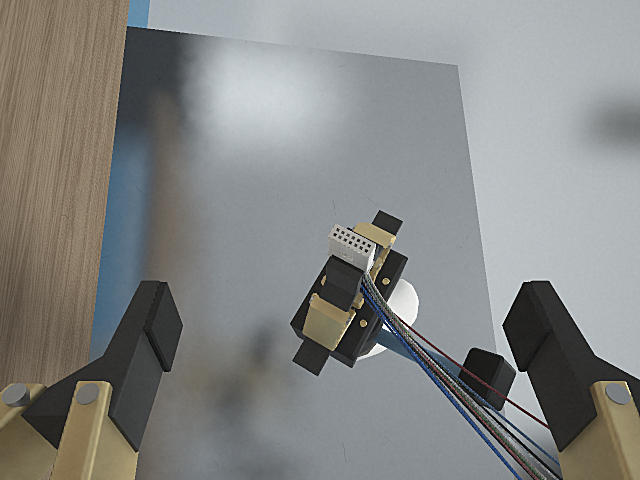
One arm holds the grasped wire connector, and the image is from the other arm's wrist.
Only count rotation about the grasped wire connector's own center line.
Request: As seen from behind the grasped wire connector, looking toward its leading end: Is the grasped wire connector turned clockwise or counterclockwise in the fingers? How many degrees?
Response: 0°
